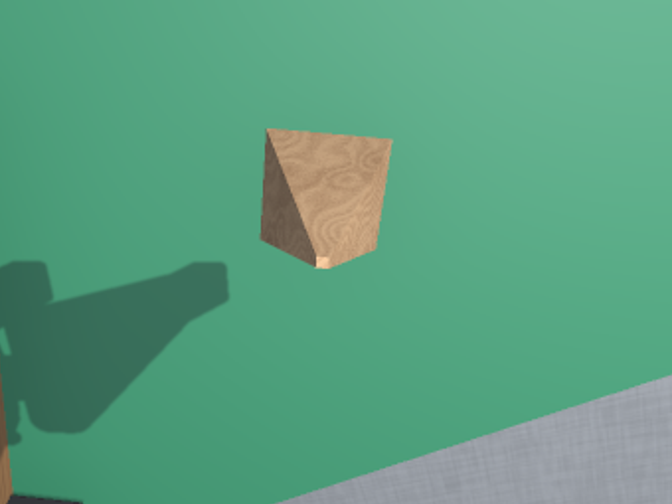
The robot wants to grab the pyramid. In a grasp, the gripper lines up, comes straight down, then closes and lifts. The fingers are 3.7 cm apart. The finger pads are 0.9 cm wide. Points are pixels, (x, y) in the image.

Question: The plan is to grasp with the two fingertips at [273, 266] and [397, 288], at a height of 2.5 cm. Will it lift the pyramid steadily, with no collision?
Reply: No
